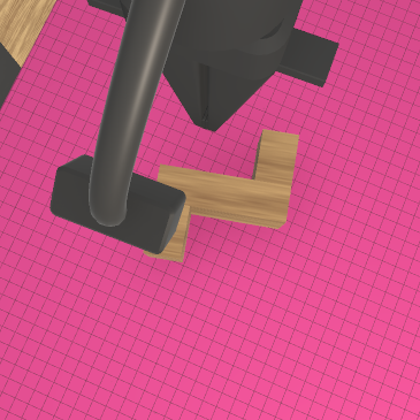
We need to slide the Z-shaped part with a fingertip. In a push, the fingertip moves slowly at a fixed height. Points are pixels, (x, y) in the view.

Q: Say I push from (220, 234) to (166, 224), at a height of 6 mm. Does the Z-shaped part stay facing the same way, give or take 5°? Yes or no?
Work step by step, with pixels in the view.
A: In the view, it goes mostly left.
The center of mass is at (221, 197).
The push's line passes below the center of mass.
Pushing left, below the center of mass, turns it clockwise.
Answer: No
